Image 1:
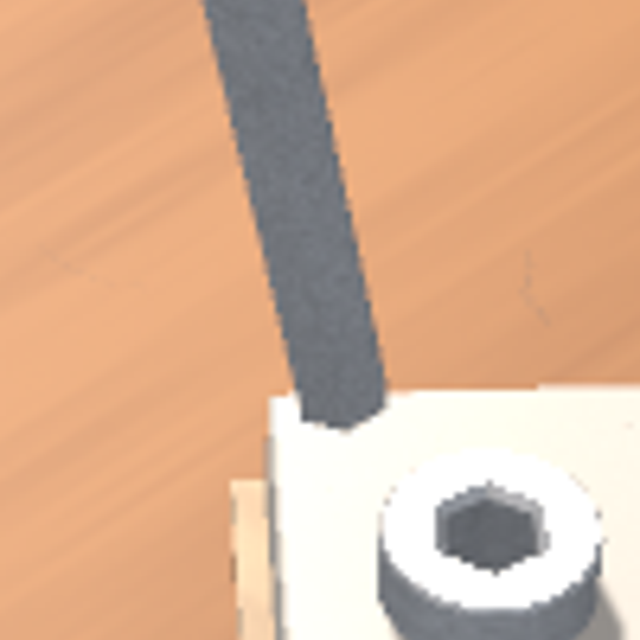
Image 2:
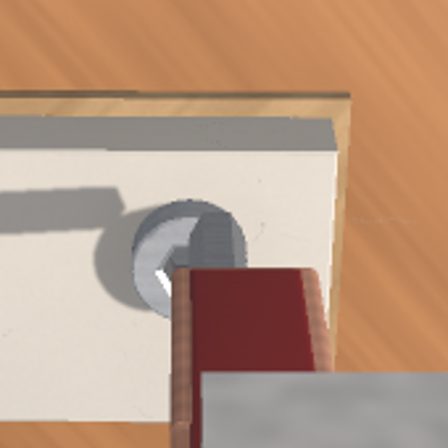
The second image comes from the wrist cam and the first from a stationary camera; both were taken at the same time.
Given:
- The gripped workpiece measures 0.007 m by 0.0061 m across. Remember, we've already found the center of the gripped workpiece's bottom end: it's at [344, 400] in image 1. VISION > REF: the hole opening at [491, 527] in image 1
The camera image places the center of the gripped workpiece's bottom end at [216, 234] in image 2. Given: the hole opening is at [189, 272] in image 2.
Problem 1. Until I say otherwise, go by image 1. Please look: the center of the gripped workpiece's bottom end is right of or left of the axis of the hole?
Left
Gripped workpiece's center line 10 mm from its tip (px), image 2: [217, 257]
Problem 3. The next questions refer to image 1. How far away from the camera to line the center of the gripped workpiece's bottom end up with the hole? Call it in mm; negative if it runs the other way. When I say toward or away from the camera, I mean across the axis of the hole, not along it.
-2.4
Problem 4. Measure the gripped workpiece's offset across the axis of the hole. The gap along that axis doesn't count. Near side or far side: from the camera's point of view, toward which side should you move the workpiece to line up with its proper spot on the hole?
Near side
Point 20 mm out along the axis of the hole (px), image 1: [505, 328]
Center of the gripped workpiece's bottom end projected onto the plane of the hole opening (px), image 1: [341, 495]
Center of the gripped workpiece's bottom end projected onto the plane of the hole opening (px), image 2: [215, 201]
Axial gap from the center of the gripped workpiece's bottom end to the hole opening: 9.8 mm
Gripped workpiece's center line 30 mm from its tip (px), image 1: [272, 84]
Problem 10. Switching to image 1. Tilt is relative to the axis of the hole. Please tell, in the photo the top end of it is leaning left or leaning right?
left
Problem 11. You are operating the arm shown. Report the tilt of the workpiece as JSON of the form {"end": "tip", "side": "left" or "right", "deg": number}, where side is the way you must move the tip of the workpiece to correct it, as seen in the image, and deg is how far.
{"end": "tip", "side": "left", "deg": 10}
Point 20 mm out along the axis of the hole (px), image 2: [188, 346]
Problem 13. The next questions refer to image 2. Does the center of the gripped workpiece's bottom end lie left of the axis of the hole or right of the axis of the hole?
Right
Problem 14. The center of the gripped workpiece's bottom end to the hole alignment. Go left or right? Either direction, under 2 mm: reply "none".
Left
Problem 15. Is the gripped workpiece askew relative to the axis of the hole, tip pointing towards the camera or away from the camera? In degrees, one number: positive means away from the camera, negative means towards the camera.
10
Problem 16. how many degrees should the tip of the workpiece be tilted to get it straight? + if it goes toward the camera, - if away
+10°
